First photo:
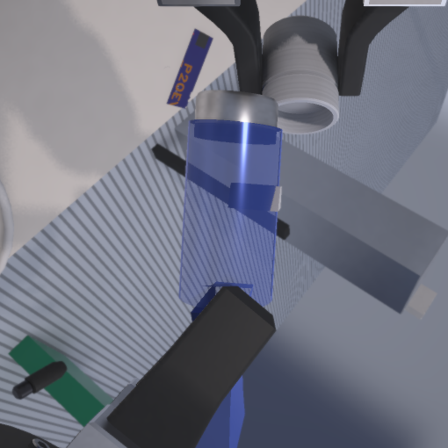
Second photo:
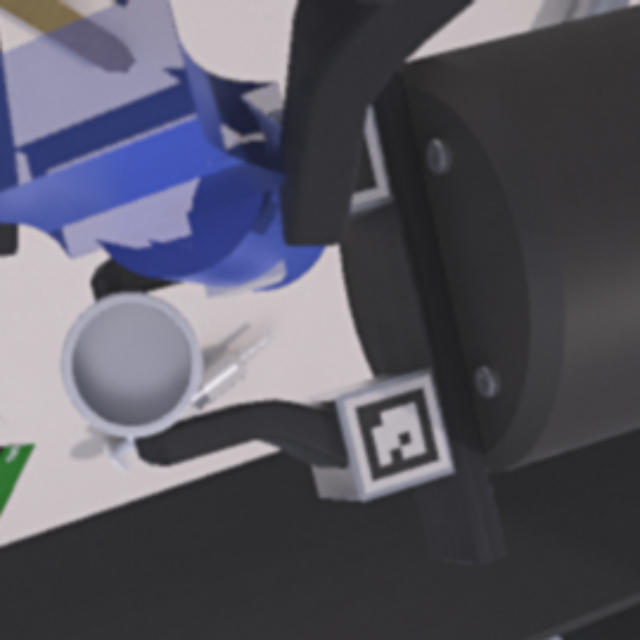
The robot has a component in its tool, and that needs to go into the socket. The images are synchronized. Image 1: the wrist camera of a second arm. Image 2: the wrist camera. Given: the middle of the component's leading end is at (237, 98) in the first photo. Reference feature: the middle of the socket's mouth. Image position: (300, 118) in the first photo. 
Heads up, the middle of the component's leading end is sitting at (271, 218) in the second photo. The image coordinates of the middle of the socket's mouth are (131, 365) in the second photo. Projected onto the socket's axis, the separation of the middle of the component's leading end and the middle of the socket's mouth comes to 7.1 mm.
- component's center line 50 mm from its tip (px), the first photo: (224, 324)
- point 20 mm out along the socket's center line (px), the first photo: (300, 189)
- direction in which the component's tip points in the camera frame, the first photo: [0.08, -0.99, -0.12]
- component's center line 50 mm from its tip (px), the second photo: (149, 166)
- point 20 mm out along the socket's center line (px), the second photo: (130, 364)
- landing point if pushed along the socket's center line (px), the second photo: (266, 224)
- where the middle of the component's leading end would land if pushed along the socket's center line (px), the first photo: (238, 68)
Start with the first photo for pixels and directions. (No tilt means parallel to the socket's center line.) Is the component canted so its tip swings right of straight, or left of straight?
Right
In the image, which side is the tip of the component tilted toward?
Right
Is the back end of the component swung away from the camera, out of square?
Yes
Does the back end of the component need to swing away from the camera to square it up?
No
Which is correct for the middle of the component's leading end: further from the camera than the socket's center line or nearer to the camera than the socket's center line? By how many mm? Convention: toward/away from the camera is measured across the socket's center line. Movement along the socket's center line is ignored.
nearer, 23.0 mm
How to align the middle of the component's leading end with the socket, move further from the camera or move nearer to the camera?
further
